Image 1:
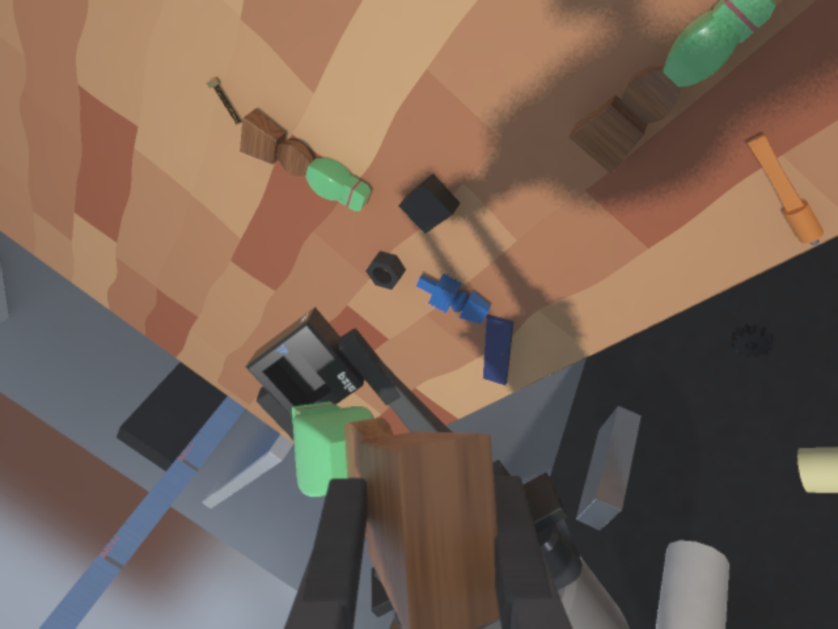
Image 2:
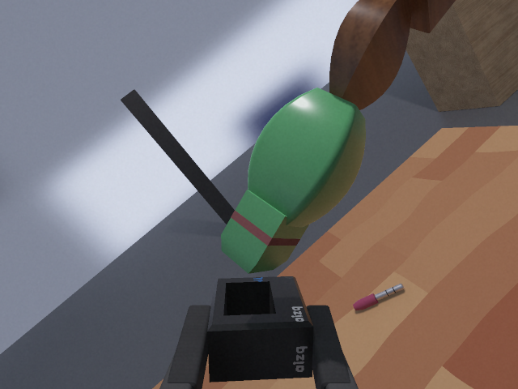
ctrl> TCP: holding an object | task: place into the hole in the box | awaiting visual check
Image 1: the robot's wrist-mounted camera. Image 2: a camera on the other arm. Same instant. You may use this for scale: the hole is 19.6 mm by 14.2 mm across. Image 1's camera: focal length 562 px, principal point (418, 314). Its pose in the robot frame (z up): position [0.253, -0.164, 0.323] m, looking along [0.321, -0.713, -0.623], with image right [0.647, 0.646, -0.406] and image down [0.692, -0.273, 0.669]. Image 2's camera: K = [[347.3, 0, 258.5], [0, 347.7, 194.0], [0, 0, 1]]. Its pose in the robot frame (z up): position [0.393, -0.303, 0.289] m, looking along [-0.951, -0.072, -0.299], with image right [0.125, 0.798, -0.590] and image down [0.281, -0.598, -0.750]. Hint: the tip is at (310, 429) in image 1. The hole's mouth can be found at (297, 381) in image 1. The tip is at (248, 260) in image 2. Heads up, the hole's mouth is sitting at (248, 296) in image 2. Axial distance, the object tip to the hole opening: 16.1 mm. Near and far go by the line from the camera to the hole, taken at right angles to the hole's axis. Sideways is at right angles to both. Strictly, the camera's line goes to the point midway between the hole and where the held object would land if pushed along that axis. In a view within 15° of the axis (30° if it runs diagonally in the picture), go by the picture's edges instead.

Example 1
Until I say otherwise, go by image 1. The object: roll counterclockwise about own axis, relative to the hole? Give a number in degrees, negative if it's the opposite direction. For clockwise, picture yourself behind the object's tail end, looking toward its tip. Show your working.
Across its tip, its midline runs from (308, 408) to (311, 451)
Matched to the hole, that would run from (296, 414) to (323, 444)
So it's rolled about 37° clockwise
Answer: -37

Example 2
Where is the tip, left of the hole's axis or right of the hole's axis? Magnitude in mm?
Right, 9.7 mm

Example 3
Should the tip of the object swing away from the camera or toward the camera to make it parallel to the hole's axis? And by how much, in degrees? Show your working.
Tip at (310, 429)
50 mm back along its center line: (359, 467)
If it were straight, that would be at (271, 541)
The difference has a component of 79.7 px toward the camera
At about 3.67 px/mm, that's 79.7 / 3.67 = 21.7 mm
Its tail end leans asin(21.7 / 50) = 26° that way, so its tip points away from the camera
Answer: Toward, 26°

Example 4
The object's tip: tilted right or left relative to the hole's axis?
Left

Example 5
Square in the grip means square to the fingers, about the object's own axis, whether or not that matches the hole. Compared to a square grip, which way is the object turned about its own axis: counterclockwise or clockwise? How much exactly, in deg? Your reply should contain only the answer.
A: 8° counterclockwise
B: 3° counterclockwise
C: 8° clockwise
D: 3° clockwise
B

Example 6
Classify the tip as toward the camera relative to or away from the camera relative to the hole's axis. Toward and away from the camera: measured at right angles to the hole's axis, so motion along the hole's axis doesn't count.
Away

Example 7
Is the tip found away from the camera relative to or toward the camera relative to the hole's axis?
Away
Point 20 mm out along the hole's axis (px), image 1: (283, 409)
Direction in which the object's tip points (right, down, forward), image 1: [-0.41, 0.01, 0.91]
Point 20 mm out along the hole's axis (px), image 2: (247, 232)
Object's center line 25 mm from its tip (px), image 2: (298, 176)
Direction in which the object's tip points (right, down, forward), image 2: [-0.50, 0.86, 0.15]
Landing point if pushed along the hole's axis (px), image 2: (249, 317)
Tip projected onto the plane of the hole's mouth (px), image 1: (318, 405)
